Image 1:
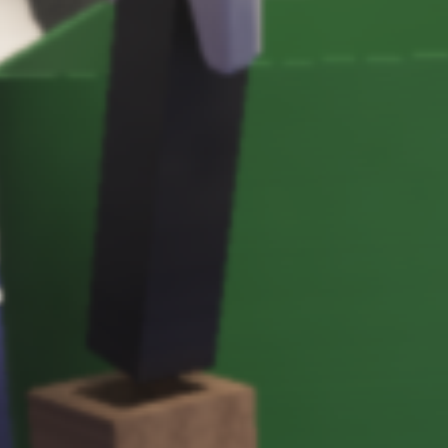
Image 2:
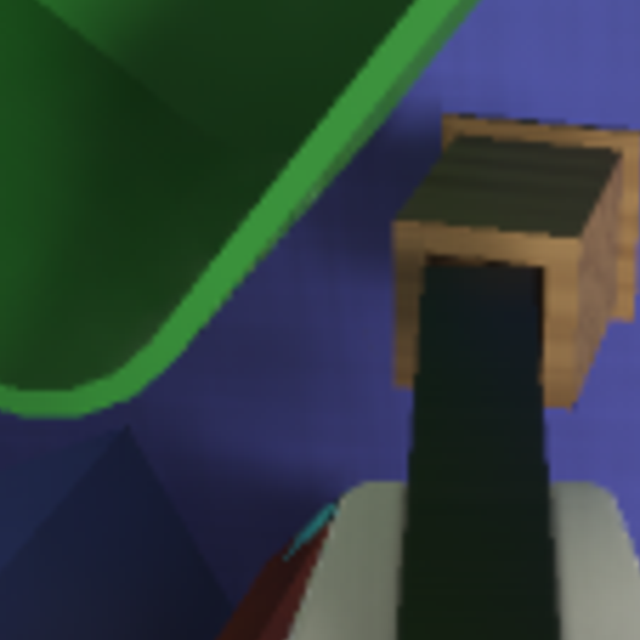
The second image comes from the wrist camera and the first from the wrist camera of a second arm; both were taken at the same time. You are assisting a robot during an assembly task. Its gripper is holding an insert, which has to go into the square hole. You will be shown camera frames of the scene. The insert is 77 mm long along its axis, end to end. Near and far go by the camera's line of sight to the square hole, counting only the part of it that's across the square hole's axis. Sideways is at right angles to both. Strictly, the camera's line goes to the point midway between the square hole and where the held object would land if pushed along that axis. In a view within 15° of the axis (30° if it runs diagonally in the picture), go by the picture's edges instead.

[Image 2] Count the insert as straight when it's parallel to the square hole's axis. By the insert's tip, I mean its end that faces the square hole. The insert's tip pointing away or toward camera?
away
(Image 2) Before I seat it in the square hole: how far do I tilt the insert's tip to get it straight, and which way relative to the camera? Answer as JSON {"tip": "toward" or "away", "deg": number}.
{"tip": "toward", "deg": 7}
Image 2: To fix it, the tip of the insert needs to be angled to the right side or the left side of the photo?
It needs to be angled to the right side.
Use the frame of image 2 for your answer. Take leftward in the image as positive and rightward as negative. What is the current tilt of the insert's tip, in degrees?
12°
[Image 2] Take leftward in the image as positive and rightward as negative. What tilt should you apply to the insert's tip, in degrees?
-12°
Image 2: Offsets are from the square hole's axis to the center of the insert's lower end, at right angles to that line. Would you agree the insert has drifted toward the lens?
Yes
